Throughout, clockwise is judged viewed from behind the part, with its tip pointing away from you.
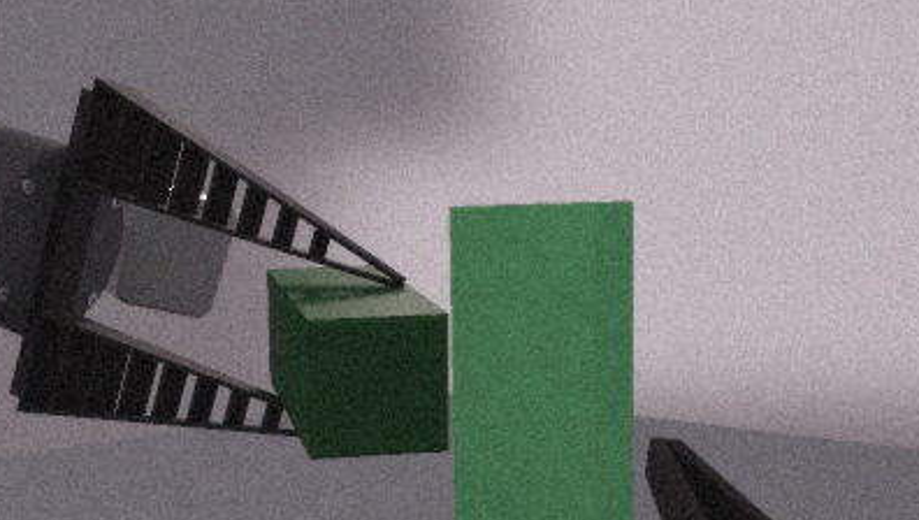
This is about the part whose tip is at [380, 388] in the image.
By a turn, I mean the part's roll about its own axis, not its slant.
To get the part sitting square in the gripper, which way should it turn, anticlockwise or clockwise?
anticlockwise
